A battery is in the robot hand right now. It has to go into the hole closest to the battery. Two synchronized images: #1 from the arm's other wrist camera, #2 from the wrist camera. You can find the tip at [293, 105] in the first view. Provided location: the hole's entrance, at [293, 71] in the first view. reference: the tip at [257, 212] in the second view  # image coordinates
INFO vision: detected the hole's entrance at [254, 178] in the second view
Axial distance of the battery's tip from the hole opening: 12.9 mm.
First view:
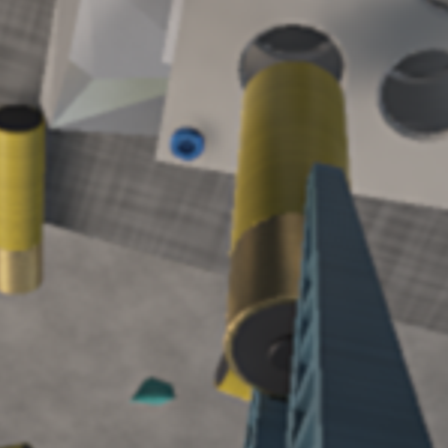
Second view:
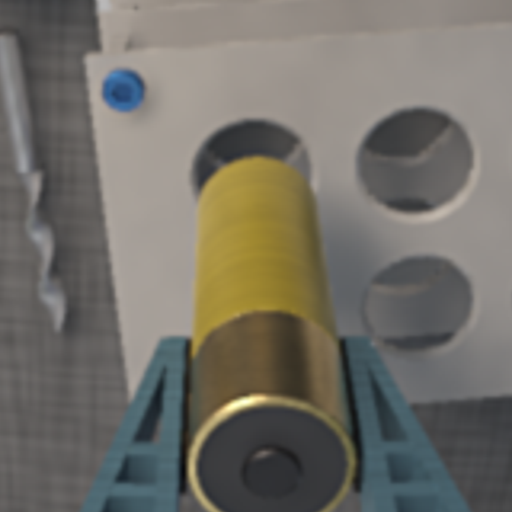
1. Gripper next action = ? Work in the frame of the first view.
It's lined up and straight, so slide it straight in.
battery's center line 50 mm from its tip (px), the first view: [293, 281]
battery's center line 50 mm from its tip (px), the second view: [267, 393]
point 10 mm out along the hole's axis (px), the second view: [256, 204]
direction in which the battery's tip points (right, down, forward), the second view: [0.00, -0.39, 0.92]
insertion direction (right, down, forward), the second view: [0.00, -0.39, 0.92]
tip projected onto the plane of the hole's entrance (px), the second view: [255, 177]
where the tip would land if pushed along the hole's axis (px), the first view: [294, 70]
